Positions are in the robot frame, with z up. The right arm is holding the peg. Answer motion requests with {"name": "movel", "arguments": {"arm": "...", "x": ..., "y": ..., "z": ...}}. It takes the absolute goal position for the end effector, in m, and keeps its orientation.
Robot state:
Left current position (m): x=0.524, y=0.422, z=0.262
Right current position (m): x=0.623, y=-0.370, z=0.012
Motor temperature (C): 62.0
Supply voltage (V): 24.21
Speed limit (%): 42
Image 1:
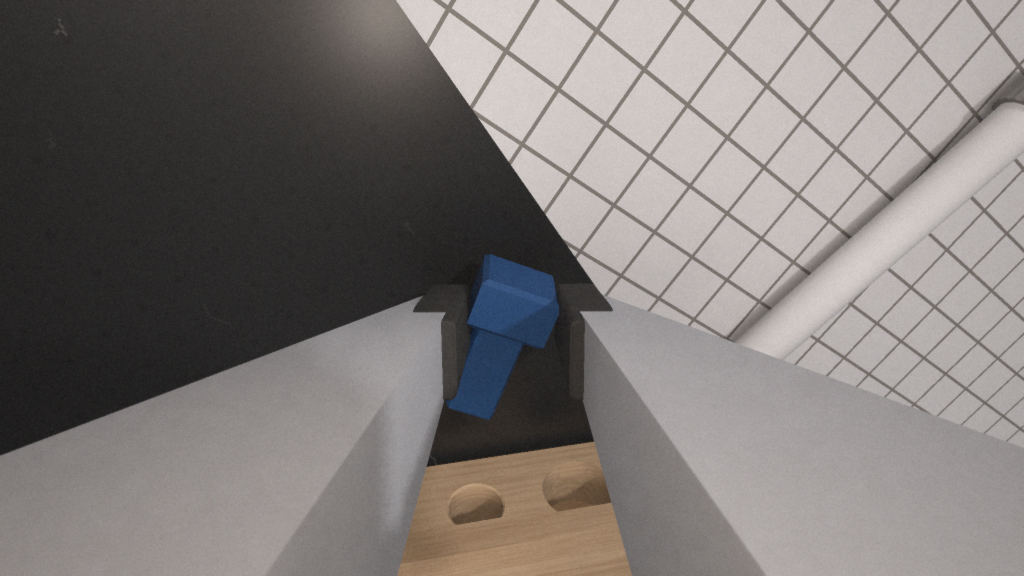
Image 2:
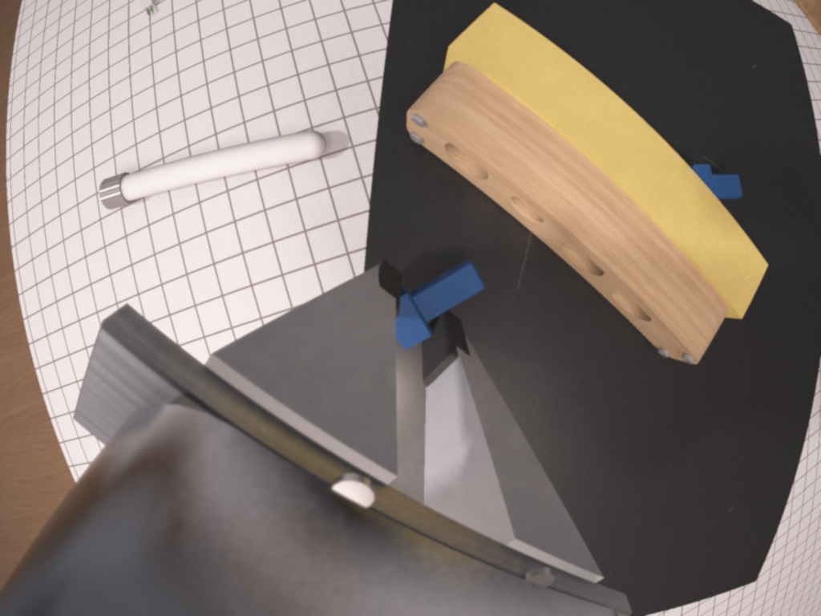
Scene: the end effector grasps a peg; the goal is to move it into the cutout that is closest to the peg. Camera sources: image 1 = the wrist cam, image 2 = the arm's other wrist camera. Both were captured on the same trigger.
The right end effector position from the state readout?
x=0.623, y=-0.370, z=0.012
